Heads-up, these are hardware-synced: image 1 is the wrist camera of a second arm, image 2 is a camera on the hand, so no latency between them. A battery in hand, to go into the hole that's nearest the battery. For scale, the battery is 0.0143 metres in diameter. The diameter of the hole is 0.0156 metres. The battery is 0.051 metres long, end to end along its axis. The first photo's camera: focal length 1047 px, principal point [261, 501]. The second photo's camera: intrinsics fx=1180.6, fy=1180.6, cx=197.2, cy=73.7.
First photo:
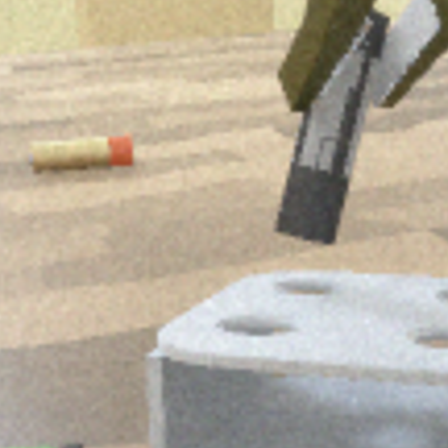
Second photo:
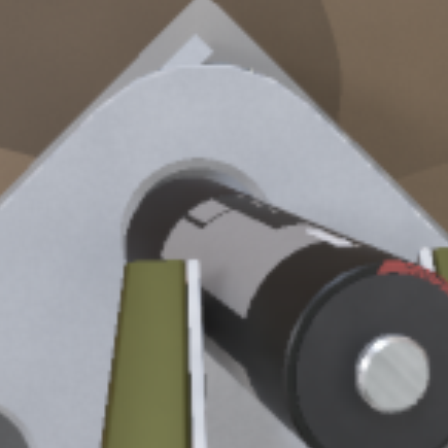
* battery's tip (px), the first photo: [303, 238]
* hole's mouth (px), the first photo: [309, 286]
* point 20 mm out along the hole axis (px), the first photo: [310, 199]
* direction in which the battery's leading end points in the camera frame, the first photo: [-0.23, 0.93, 0.27]
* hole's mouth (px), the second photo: [198, 236]
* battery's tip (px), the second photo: [189, 243]
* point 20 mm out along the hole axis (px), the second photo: [198, 269]
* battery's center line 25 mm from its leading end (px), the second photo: [265, 292]
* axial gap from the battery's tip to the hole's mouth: 11.0 mm
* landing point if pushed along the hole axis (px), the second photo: [190, 227]
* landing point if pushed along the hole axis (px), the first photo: [303, 286]

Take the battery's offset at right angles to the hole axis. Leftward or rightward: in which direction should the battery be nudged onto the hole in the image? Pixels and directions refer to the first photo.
Rightward

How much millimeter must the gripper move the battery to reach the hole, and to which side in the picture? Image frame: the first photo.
1.3 mm to the right

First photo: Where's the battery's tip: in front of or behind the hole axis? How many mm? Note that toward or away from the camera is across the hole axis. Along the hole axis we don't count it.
0.4 mm behind

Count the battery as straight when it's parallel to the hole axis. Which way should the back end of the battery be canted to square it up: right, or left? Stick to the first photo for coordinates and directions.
It should be canted left.

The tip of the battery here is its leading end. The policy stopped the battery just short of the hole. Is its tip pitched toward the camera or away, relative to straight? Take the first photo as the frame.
Its tip is pitched toward the camera.

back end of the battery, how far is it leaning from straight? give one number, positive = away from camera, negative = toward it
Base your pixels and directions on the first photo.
+8°
